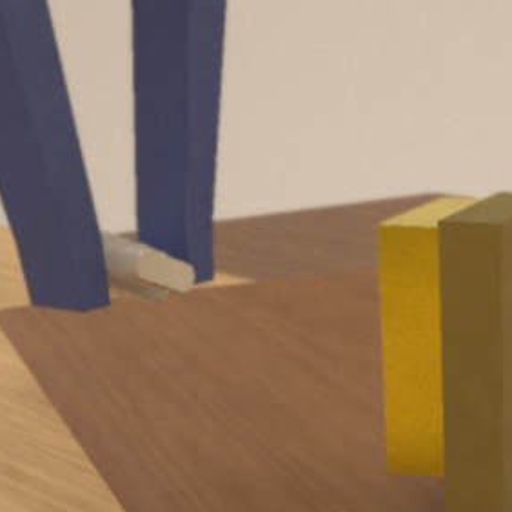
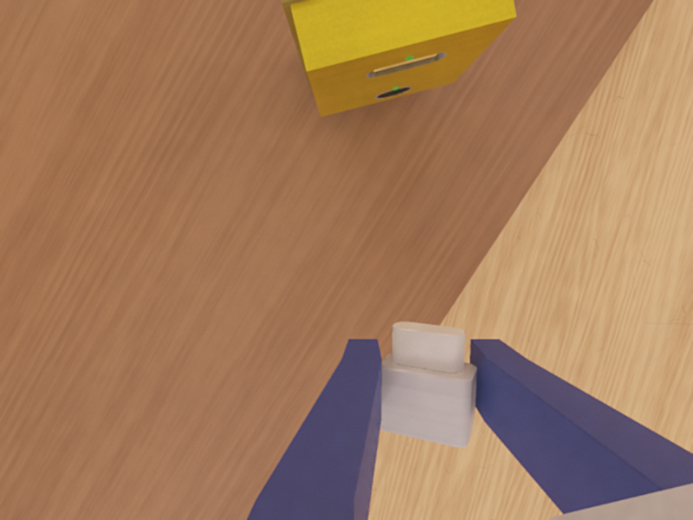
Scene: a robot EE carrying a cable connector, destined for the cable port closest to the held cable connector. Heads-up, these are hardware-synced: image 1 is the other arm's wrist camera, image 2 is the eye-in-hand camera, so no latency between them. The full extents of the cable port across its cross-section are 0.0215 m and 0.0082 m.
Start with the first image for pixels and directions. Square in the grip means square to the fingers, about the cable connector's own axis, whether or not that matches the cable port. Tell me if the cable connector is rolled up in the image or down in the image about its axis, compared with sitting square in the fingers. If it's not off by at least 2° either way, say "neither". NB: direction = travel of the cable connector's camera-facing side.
up
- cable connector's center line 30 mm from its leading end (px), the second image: [425, 424]
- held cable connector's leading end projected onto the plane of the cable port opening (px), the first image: [426, 285]

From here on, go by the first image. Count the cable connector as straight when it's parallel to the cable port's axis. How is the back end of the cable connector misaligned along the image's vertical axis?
Tilted up

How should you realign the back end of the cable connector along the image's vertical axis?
Tilt it down
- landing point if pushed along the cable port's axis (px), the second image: [370, 77]
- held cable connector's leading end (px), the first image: [166, 271]
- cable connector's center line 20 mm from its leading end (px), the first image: [110, 265]
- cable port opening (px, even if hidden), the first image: [413, 283]

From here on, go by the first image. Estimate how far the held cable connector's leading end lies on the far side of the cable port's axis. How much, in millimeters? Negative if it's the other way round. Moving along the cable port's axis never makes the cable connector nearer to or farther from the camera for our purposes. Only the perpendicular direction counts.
9.8

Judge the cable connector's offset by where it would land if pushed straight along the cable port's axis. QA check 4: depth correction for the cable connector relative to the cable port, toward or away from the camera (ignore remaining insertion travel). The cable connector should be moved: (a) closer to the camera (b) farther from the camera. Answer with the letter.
a
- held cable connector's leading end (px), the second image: [428, 328]
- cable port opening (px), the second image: [405, 65]

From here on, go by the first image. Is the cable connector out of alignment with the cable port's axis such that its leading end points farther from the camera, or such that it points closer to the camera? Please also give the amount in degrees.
closer, 14°

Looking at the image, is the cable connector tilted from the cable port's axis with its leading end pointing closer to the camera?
yes
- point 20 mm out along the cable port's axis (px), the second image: [422, 141]
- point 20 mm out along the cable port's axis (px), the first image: [336, 278]

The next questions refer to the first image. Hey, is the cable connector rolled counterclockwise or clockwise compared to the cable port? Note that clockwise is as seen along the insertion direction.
counterclockwise

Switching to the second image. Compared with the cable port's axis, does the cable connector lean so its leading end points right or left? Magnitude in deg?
right, 14°

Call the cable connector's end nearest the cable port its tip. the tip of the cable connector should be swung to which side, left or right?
left
